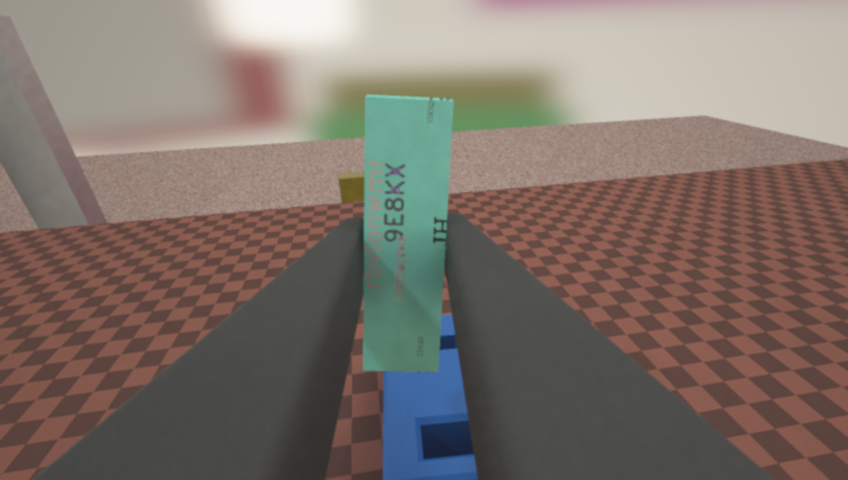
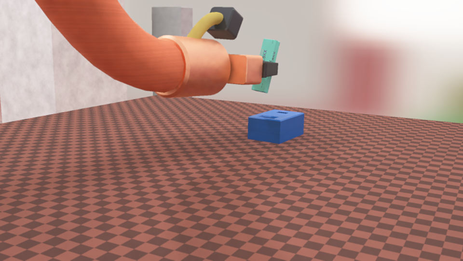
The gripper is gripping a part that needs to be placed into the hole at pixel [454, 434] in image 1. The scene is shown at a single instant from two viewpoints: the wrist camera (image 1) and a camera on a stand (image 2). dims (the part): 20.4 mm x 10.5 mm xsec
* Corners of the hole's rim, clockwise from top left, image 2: (259, 116), (263, 115), (277, 117), (273, 118)
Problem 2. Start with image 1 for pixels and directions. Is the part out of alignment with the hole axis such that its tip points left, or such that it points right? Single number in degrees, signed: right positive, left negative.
-4
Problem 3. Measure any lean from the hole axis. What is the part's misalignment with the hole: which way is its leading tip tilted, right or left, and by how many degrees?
Left, 4 degrees
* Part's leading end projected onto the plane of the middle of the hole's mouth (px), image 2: (258, 115)
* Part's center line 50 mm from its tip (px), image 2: (268, 55)
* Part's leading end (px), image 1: (401, 362)
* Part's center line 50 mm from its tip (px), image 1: (406, 186)
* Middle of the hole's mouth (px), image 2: (268, 116)
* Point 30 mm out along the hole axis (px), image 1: (456, 368)
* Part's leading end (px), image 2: (259, 91)
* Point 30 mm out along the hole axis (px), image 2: (269, 94)
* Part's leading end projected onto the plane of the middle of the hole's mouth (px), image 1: (406, 435)
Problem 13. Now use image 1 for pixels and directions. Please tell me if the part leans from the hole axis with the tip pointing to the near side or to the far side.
Near side
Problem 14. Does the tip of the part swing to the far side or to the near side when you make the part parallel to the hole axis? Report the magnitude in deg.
Far side, 16°
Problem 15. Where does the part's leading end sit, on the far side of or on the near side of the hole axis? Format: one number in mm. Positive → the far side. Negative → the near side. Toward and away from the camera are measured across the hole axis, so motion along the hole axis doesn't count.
0.2
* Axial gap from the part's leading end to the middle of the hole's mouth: 32.8 mm
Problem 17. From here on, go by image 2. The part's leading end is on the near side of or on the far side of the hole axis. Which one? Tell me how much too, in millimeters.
Far side, 8.7 mm
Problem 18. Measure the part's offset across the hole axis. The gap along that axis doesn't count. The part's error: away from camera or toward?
Away from the camera.
